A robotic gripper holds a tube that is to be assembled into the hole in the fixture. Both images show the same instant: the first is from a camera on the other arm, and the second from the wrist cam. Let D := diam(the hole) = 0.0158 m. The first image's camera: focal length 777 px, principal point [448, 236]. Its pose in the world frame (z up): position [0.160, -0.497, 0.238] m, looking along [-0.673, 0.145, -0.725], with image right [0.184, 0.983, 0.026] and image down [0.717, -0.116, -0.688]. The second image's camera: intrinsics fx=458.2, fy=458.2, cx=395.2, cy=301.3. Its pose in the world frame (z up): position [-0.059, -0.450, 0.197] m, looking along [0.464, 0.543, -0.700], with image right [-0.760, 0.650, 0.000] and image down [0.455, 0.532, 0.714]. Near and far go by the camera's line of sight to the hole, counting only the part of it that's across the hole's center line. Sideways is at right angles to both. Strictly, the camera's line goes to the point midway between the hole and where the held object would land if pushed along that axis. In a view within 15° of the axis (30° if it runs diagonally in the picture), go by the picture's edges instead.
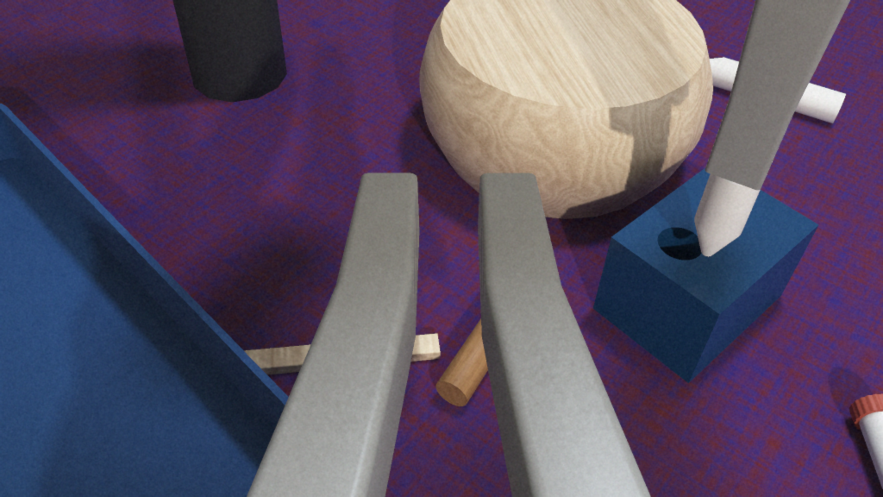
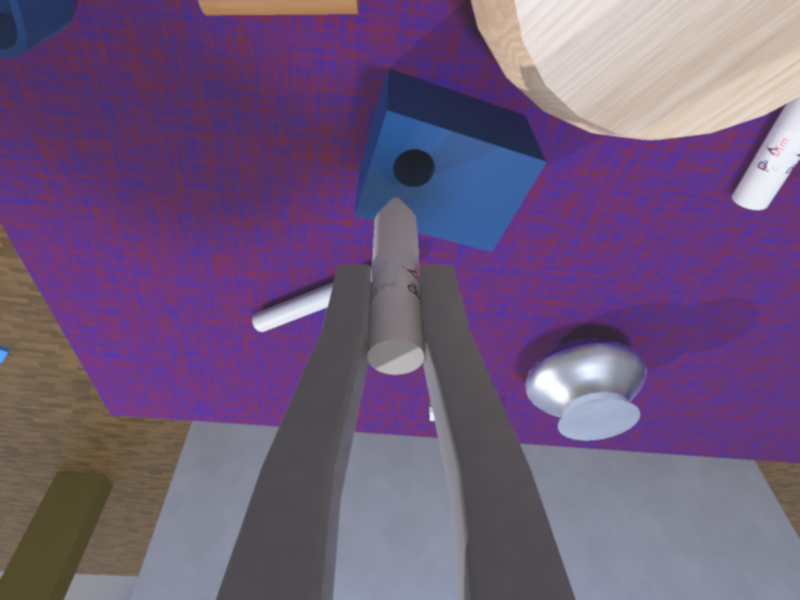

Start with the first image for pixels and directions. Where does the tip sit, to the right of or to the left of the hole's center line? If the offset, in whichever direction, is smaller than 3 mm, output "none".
right
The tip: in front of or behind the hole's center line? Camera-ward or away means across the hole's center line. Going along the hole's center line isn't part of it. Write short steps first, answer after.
The first image: tip at [706, 252], hole at [680, 243]
The second image: tip at [395, 201], hole at [414, 168]
Let g be the gap along the axis, d the offset away from the first image's camera, and s the offset to the right in the first image
s ≈ 9.2 mm
In the first image it looks 0.0 mm out along the axis: 0.72 g + 0.69 d - 0.02 s = 0.0
In the second image it looks -7.6 mm across the axis (right is positive): 1.0 d - 0.01 s = -7.6
Solving: g = 7.5 mm, d = -7.5 mm
Answer: in front
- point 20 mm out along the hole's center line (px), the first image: [694, 202]
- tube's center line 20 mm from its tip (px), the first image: [723, 209]
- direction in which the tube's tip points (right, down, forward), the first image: [-0.03, 0.69, 0.73]
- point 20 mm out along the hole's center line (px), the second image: [415, 198]
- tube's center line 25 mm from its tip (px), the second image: [395, 242]
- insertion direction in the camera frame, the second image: [0.00, -0.71, 0.70]
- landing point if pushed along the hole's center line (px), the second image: [395, 191]
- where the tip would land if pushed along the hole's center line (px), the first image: [701, 266]
